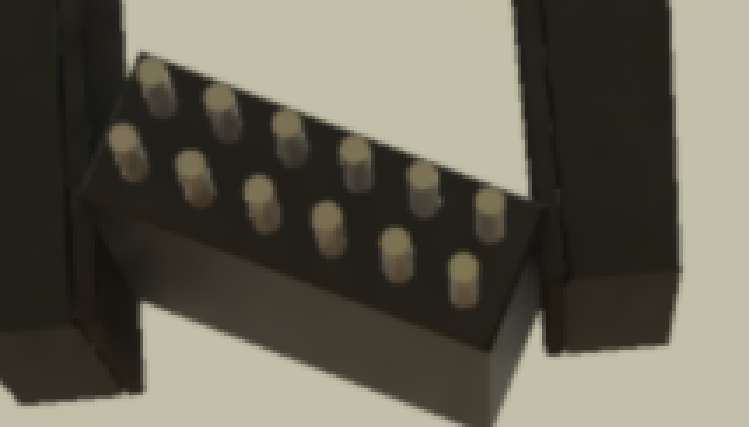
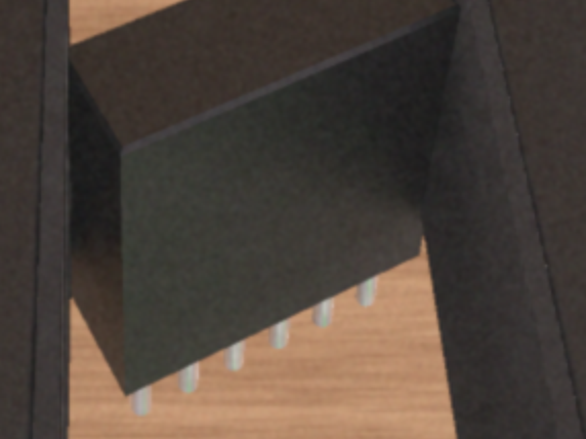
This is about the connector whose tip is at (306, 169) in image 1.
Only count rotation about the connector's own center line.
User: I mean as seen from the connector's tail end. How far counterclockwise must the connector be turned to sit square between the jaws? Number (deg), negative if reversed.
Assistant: -26.4
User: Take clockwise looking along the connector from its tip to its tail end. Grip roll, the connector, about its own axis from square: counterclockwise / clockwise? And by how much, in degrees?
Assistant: 26.4 deg clockwise
